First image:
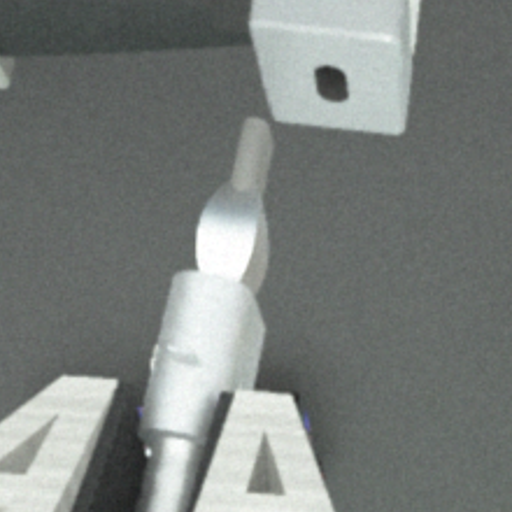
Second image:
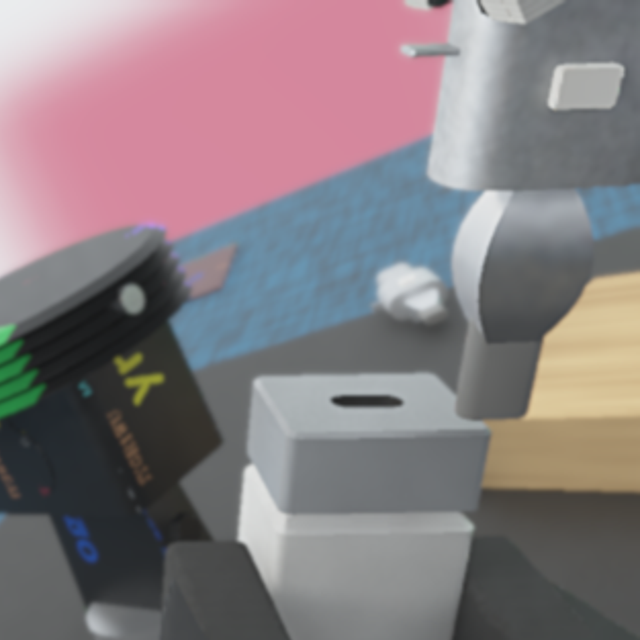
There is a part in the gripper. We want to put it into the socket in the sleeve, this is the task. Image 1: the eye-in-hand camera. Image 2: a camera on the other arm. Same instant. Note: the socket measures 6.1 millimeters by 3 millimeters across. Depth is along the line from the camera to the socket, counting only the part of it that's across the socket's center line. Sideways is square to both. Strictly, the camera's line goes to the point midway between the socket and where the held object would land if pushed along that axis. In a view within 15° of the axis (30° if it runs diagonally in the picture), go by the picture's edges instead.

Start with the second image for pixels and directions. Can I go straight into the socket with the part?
Not yet. Swing the part's rear end 4° away from the camera, pivoting on its tip. Move the part 0.0093 m left and 0.0041 m away from the camera. Then push it straight in.
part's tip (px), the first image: (259, 132)
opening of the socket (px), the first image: (331, 84)
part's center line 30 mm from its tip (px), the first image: (195, 422)
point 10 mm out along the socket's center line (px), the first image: (319, 183)
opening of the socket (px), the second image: (366, 401)
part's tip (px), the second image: (490, 413)
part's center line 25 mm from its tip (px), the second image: (557, 74)
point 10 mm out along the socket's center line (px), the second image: (383, 284)
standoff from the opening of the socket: 0.0018 m
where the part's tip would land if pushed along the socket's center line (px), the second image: (486, 435)
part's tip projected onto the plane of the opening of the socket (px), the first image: (261, 115)
